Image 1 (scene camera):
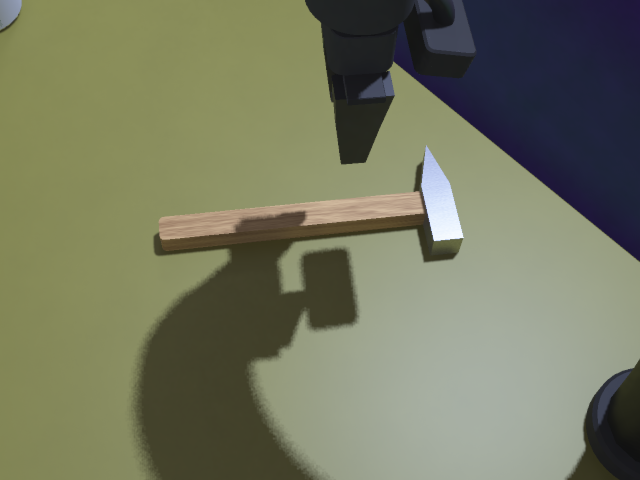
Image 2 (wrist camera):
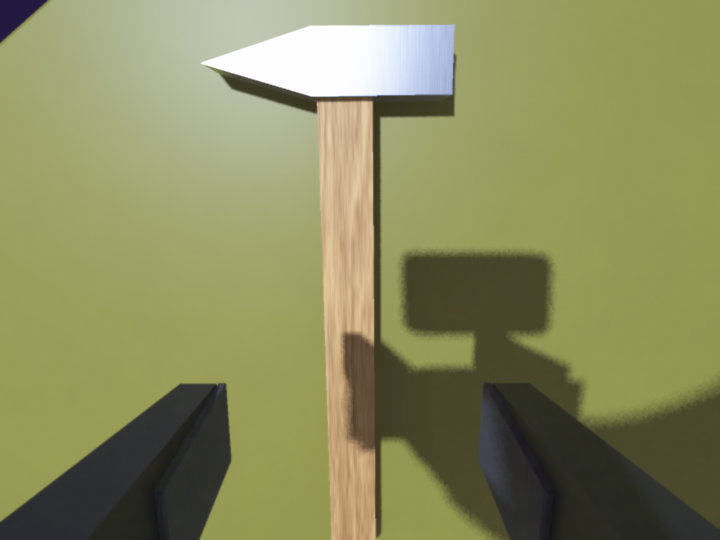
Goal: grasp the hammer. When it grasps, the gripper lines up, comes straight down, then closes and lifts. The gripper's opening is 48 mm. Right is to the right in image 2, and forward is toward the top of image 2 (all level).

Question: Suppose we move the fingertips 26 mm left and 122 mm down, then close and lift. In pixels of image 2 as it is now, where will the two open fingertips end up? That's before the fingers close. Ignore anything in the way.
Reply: (241, 270) and (349, 270)

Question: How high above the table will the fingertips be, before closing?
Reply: 13 mm

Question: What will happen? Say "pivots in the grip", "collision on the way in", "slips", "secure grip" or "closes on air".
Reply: collision on the way in
